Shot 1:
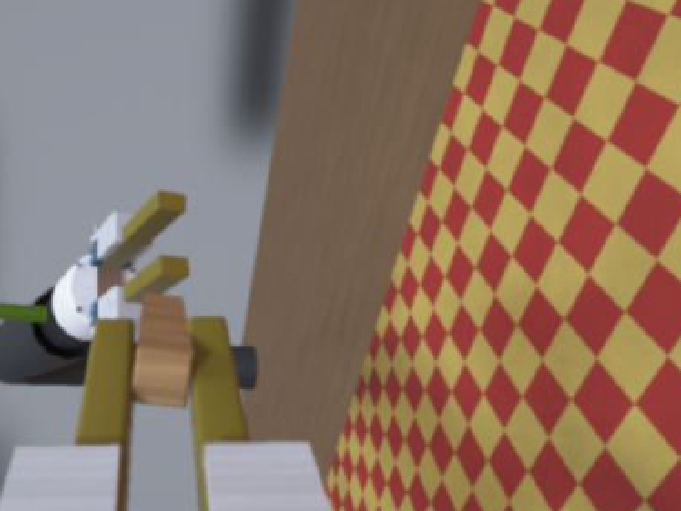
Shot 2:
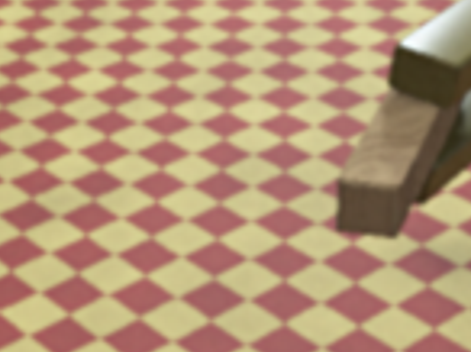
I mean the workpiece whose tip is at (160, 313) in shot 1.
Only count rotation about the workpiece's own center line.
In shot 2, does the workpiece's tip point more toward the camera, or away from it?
Toward
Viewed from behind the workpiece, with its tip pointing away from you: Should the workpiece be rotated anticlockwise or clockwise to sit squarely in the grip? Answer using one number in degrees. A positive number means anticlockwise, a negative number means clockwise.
8
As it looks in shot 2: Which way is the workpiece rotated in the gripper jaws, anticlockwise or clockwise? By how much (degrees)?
Anticlockwise, 8 degrees
